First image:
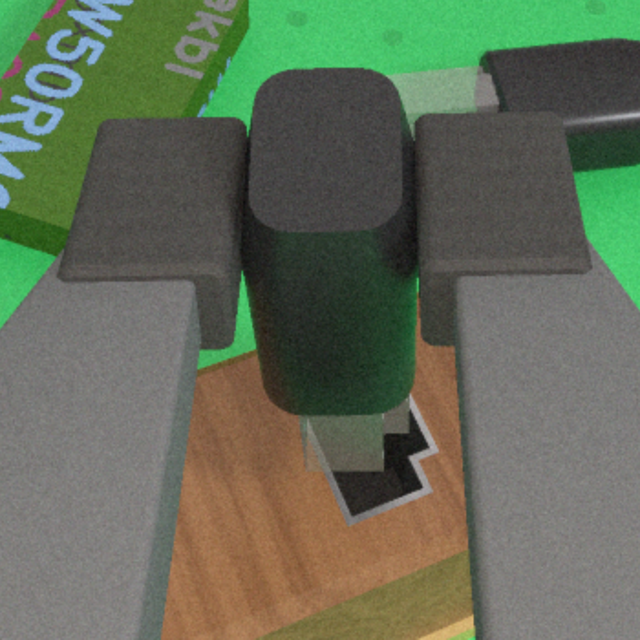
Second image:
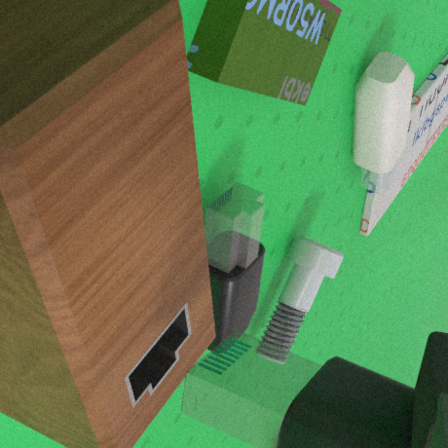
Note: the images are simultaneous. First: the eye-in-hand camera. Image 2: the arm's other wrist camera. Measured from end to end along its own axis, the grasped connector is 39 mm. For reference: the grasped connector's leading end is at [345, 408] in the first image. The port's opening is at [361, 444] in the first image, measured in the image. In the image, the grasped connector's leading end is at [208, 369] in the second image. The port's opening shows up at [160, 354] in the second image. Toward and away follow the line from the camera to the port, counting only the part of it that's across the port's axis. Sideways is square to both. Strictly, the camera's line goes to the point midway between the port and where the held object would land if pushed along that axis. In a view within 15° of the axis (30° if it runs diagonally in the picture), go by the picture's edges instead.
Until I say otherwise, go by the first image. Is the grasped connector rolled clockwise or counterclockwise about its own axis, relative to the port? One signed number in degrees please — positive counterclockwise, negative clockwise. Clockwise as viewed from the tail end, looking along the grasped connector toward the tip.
-23.4

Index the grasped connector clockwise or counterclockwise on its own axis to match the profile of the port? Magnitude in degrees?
Counterclockwise, 23.4°
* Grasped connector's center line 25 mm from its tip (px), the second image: [373, 441]
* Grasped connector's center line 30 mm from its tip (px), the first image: [331, 223]

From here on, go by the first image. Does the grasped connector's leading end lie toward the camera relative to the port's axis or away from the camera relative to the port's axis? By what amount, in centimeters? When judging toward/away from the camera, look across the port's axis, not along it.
Toward, 0.1 cm

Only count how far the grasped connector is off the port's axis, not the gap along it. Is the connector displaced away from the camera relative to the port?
No
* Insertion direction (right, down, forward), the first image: [-0.07, 0.63, 0.77]

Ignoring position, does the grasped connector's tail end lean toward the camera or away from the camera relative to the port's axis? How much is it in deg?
Toward, 2.4°

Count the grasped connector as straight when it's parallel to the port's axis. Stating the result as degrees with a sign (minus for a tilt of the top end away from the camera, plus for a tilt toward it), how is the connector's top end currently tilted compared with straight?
+2.4°
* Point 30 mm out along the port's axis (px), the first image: [383, 267]

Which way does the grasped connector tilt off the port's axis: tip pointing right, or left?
Right
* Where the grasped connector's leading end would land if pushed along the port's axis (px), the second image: [160, 345]
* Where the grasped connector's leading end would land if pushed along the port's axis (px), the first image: [341, 448]

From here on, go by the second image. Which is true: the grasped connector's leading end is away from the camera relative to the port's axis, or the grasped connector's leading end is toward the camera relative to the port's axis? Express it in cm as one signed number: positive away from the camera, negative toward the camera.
-0.2
